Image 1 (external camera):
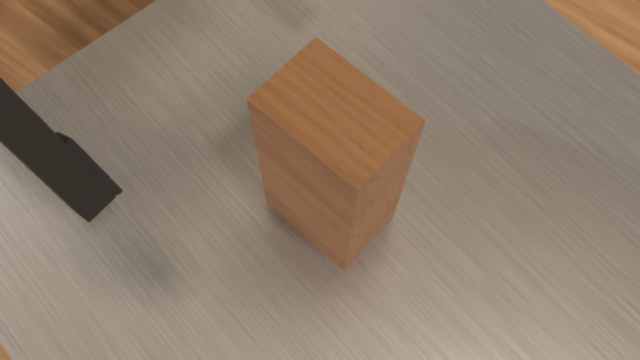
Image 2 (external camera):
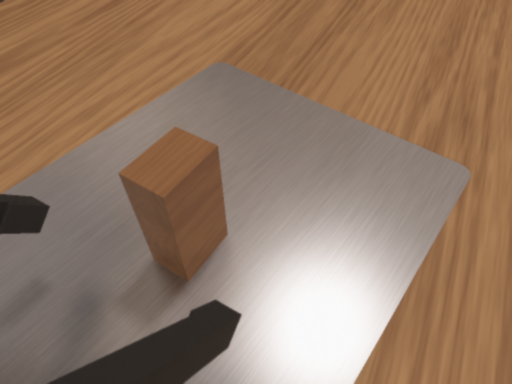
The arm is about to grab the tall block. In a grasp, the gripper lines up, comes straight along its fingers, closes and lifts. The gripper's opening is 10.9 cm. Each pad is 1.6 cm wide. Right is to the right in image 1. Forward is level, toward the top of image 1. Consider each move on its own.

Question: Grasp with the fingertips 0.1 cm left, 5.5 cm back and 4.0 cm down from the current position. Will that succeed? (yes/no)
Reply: no

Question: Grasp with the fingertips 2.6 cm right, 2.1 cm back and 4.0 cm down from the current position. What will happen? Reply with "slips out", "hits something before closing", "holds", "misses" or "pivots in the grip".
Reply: holds

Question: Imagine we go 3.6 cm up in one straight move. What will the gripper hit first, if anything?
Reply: Nothing
